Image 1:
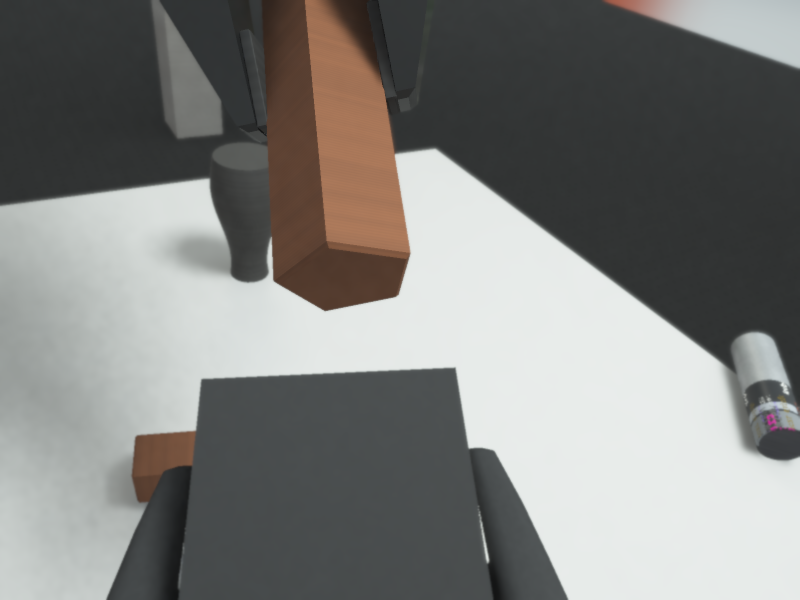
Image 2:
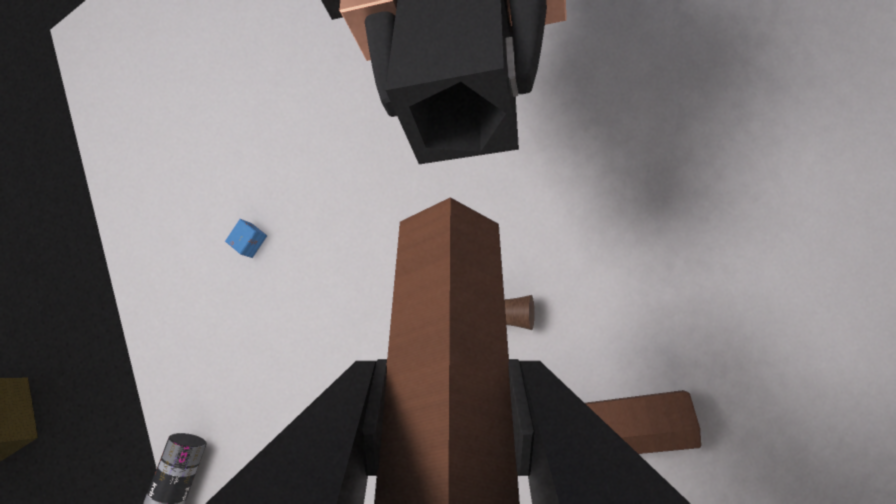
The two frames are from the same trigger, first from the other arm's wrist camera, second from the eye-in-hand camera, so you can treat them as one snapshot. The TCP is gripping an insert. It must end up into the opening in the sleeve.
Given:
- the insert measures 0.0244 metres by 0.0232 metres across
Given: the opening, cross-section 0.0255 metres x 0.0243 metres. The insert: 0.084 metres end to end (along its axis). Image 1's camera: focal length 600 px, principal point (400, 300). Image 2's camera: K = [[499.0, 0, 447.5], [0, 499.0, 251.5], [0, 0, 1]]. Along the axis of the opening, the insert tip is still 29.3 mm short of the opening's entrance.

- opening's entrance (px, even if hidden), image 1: (333, 420)
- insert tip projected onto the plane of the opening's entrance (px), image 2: (451, 144)
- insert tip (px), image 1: (347, 281)
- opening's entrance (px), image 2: (456, 121)

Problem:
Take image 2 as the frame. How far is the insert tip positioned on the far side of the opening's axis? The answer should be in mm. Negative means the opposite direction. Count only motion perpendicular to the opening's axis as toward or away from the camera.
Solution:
9

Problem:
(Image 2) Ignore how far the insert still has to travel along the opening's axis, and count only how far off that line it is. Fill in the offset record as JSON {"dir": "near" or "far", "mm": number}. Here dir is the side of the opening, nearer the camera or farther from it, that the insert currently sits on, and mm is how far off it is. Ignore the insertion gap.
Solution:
{"dir": "far", "mm": 9}
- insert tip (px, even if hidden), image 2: (449, 230)
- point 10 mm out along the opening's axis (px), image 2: (455, 149)

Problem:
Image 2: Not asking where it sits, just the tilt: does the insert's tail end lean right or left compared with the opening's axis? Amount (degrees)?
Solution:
right, 1 deg

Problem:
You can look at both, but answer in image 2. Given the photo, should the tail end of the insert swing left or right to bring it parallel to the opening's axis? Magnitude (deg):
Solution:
left, 1 deg
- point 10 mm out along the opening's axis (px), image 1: (331, 356)

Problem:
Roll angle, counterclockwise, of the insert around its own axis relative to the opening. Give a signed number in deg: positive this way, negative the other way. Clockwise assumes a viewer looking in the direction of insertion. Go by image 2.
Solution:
3

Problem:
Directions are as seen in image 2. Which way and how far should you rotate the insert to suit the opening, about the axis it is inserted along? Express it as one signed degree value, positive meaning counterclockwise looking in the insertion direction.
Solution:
-3°
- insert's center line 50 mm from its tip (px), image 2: (447, 429)
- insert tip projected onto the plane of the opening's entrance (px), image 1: (355, 440)

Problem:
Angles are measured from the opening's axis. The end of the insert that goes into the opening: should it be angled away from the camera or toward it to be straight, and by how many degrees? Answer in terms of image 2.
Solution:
Toward the camera, 7°
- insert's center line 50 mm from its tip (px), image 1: (326, 78)
